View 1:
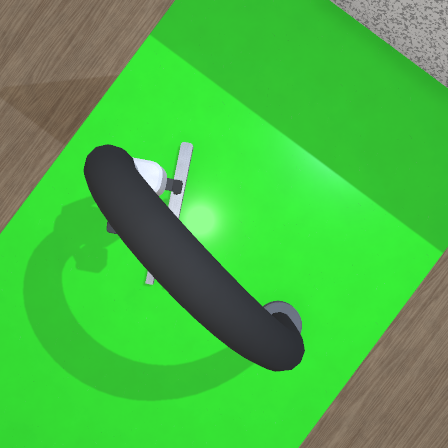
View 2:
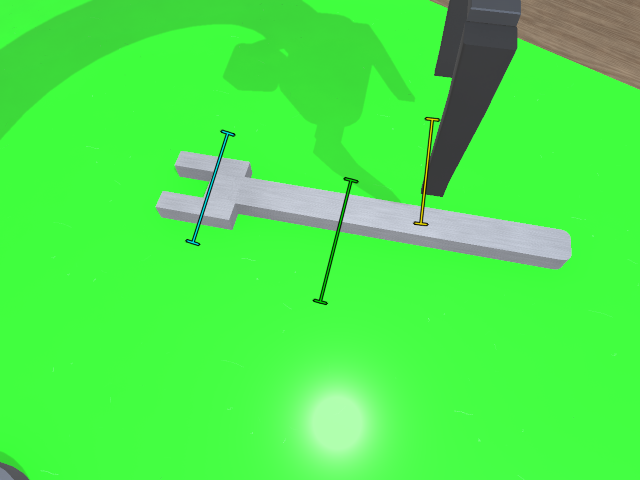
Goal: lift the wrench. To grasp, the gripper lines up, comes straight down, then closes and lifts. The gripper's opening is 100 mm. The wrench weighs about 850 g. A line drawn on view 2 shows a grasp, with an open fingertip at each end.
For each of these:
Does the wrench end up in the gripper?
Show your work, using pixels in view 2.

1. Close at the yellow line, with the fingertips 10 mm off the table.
Open fingertips: (420, 223) and (432, 119)
Way in: a finger hits the wrench at (412, 219).
Answer: No.
